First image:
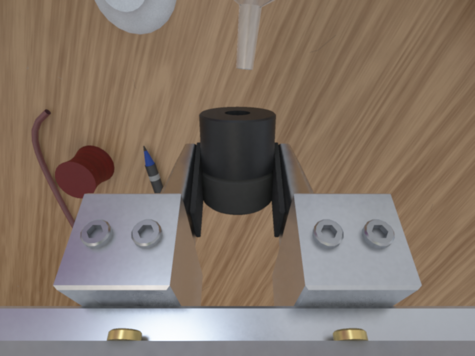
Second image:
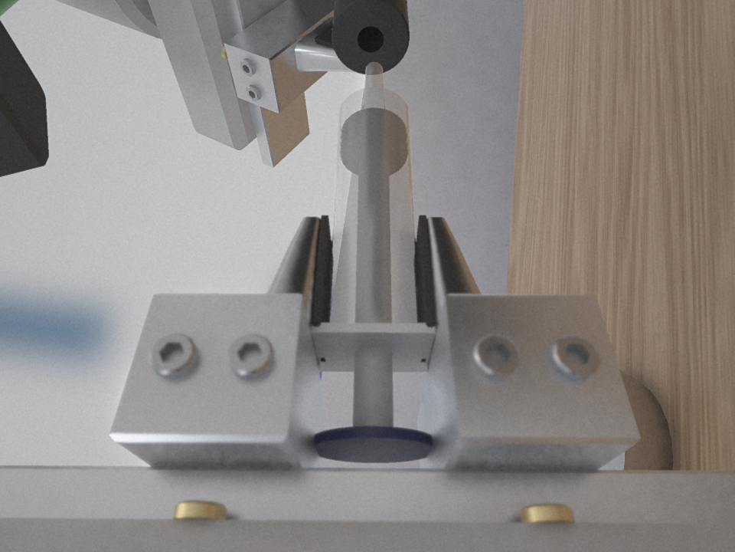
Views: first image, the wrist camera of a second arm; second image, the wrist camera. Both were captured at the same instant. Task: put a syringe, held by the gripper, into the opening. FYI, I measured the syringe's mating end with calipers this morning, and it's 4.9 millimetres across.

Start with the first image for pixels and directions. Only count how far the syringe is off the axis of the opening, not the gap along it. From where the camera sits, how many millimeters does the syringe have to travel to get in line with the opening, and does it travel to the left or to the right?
2 mm, to the left
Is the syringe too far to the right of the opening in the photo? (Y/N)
Y
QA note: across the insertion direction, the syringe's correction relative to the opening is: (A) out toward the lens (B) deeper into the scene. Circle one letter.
A
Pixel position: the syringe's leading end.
(244, 68)
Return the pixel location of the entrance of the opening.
(237, 112)
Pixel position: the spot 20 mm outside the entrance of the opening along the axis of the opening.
(237, 21)
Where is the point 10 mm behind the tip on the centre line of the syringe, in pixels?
(249, 21)
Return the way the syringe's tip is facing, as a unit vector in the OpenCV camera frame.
[-0.09, 0.91, 0.40]
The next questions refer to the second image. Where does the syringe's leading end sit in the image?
(374, 69)
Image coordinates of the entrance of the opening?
(370, 39)
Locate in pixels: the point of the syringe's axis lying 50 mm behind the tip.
(373, 248)
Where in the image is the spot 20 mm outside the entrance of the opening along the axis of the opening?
(370, 88)
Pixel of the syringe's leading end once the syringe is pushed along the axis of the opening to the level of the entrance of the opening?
(374, 46)
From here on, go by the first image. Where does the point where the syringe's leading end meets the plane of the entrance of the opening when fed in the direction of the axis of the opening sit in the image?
(244, 112)
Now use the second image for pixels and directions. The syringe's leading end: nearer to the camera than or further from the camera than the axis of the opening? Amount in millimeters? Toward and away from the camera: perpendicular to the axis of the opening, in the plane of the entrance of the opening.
Further, 2 mm
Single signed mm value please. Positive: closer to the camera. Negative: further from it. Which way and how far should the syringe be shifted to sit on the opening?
2
